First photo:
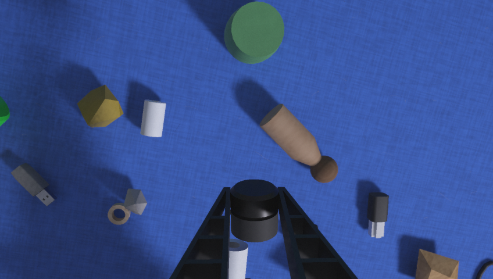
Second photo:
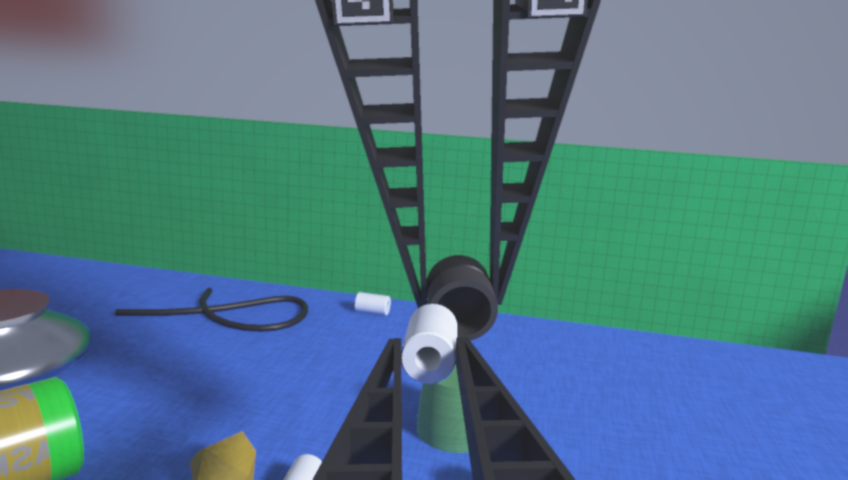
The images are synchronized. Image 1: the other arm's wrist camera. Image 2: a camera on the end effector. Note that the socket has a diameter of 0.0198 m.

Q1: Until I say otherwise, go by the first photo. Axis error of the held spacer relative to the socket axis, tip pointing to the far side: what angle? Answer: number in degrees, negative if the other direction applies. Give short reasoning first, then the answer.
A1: Tip at (232, 244)
10 mm back along its center line: (231, 262)
If it were straight, that would be at (233, 260)
The difference has a component of 2.0 px to the near side
At about 1.14 px/mm, that's 2.0 / 1.14 = 1.8 mm
Its tail end leans asin(1.8 / 10) = 10° that way, so its tip points to the far side
Answer: 10

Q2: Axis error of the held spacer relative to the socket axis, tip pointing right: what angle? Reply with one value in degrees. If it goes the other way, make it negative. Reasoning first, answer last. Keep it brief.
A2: Tip at (232, 244)
10 mm back along its center line: (231, 262)
If it were straight, that would be at (233, 260)
The difference has a component of 1.8 px left
At about 1.86 px/mm, that's 1.8 / 1.86 = 1.0 mm
Its tail end leans asin(1.0 / 10) = 6° that way, so its tip points right
Answer: 6

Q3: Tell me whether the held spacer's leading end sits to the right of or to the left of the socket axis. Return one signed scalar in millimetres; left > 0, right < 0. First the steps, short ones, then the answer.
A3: Tip at (232, 244), socket at (254, 229)
Gap along the axis ≈ 9.3 mm
Pushed straight in, it lands at (232, 229)
Its miss has a component of 21.6 px left
Scale that way ≈ 1.9 px/mm
Offset = 21.6 / 1.9 = 11.4 mm
Answer: 11.4
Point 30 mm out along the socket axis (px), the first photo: (254, 277)
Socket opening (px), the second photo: (463, 311)
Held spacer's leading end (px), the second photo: (432, 327)
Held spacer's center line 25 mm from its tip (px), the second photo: (428, 356)
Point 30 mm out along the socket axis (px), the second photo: (473, 358)
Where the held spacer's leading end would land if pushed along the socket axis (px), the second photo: (431, 314)
